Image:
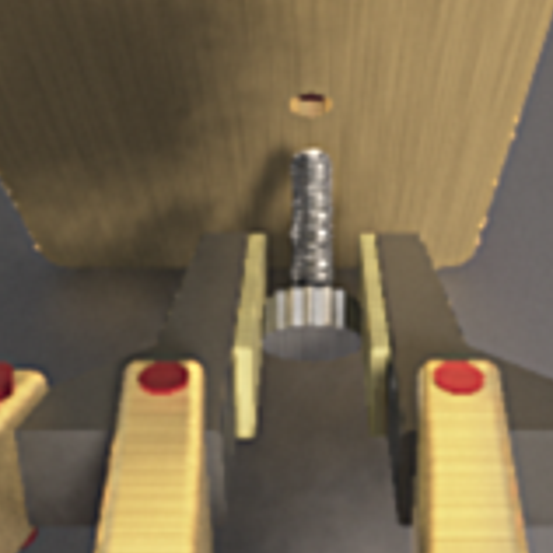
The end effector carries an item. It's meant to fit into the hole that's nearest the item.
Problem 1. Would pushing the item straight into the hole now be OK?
Yes. It's lined up and straight, so guide it straight in.

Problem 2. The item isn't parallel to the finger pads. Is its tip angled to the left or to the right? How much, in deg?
0°
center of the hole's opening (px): (311, 105)
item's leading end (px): (311, 160)
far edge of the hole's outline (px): (311, 116)
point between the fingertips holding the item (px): (311, 270)
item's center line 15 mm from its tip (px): (311, 265)
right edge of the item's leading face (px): (330, 159)
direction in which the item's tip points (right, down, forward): [0.00, -0.89, 0.46]

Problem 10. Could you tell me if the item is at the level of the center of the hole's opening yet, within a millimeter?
no
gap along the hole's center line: 8.5 mm
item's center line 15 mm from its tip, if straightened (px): (311, 265)
